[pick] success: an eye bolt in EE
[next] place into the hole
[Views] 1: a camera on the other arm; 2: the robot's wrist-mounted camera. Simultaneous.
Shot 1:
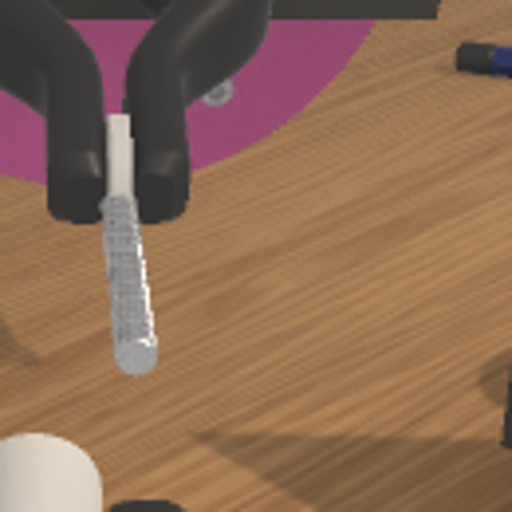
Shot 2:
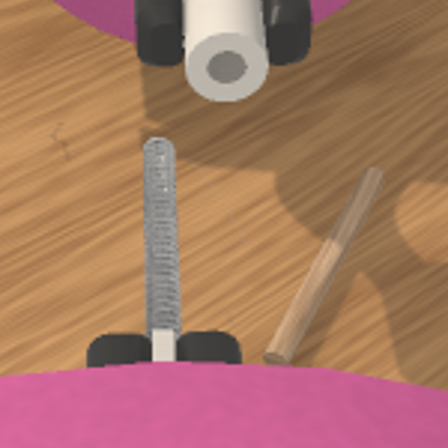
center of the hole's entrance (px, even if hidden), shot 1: (34, 490)
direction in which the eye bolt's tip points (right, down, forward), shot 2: [-0.05, -0.83, 0.56]
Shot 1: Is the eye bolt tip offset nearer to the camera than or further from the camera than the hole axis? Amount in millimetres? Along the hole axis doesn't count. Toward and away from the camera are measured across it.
nearer, 1.3 mm
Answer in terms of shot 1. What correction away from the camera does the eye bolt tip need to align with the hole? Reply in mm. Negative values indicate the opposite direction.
1.3
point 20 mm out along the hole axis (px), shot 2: (235, 172)
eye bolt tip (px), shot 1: (136, 358)
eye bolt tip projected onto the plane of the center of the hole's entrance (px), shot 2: (156, 57)
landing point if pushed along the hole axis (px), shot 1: (149, 470)
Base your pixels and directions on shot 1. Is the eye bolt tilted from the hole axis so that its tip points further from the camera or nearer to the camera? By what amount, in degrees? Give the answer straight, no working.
0 deg
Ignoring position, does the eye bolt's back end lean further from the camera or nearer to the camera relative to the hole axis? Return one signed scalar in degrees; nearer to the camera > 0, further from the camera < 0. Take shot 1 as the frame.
0
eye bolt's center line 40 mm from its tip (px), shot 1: (115, 178)
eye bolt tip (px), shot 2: (158, 148)
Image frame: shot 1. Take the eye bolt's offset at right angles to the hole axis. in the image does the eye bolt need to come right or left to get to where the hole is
left
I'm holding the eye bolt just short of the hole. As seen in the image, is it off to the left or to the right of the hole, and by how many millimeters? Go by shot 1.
To the right, 9.5 mm
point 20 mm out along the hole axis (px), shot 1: (33, 364)
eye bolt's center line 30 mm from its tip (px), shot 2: (163, 340)
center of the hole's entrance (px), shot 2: (226, 68)
